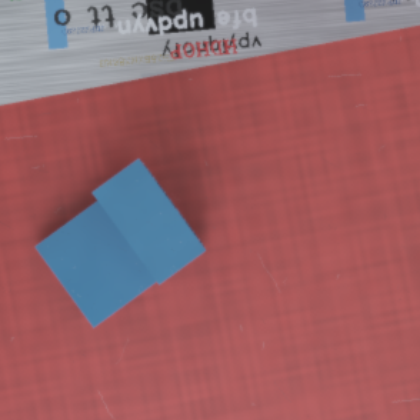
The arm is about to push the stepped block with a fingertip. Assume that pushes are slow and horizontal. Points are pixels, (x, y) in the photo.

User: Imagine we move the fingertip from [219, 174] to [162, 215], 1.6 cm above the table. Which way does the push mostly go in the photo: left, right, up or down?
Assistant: left

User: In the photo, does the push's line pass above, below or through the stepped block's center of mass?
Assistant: Through it

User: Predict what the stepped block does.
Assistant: It slides along with almost no turn.
